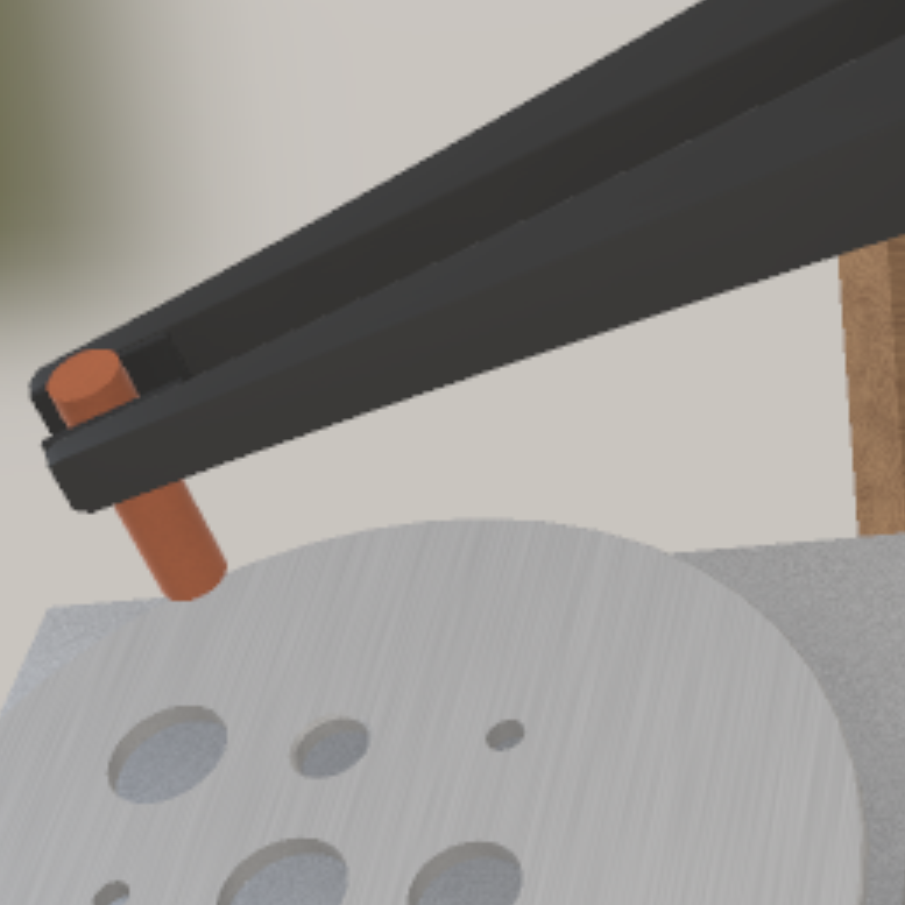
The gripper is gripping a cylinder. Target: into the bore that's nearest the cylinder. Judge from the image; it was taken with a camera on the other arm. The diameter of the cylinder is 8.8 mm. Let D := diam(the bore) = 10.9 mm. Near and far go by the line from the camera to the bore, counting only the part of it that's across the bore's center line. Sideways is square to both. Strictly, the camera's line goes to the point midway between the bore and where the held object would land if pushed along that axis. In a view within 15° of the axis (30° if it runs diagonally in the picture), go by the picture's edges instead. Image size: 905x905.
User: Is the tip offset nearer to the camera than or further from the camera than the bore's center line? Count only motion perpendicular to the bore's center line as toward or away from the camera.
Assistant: nearer
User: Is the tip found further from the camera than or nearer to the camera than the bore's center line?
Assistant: nearer
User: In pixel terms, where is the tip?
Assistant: [193, 575]
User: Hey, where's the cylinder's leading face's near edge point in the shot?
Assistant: [204, 595]
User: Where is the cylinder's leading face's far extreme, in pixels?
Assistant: [183, 556]
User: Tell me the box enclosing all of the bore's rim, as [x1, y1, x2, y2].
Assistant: [293, 715, 367, 774]
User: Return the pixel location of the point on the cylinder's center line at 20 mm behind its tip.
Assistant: [127, 454]
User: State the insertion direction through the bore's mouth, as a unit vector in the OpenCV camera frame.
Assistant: [0.33, 0.64, 0.69]
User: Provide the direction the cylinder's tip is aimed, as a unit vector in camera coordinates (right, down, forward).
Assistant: [0.32, 0.63, 0.71]
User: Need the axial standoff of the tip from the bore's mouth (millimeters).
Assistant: 39.0 mm
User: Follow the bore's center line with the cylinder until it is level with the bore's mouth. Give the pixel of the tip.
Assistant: [307, 780]
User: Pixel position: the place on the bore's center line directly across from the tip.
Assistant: [220, 538]
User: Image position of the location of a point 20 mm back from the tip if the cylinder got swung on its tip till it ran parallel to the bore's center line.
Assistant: [125, 452]
